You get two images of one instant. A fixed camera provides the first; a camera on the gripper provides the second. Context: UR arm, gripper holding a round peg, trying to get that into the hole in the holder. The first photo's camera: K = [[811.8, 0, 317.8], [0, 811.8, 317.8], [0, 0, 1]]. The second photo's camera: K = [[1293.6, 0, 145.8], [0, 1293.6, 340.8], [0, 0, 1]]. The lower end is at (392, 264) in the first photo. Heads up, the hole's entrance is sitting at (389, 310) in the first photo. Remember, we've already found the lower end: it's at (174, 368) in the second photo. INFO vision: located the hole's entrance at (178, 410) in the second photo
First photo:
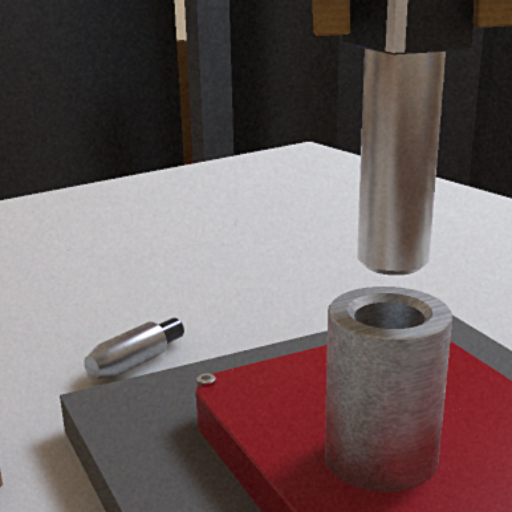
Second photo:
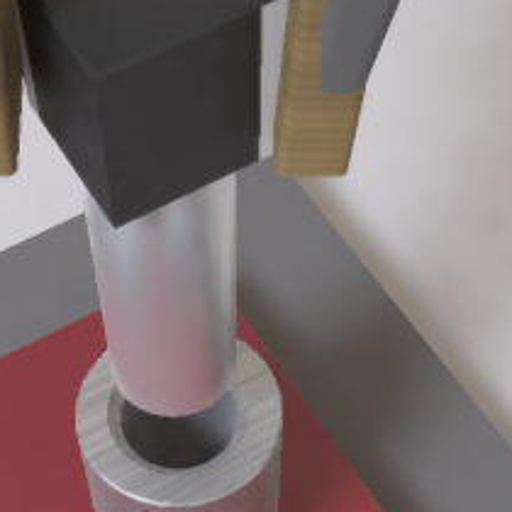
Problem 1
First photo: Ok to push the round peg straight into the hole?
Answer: Yes. It's lined up and straight, so guide it straight in.
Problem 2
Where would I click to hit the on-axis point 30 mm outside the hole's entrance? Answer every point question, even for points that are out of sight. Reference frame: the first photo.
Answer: (396, 199)
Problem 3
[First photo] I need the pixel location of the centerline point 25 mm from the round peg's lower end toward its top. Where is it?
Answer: (398, 168)
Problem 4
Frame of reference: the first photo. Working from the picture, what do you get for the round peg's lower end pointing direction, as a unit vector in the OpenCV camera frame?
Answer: [-0.01, 0.90, 0.43]
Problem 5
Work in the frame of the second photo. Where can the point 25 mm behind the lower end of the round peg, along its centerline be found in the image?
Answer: (166, 271)
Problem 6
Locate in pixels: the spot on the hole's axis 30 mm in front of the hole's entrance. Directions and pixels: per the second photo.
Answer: (169, 303)
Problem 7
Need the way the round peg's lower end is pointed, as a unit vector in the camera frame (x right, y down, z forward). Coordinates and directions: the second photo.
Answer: [0.06, 0.53, 0.85]
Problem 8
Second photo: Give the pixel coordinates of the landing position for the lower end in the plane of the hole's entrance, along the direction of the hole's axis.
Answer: (178, 410)
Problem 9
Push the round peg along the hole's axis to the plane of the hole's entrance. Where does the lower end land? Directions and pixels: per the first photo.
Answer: (390, 310)
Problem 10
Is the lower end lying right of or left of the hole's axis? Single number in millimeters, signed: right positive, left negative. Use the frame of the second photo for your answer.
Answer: 0.0
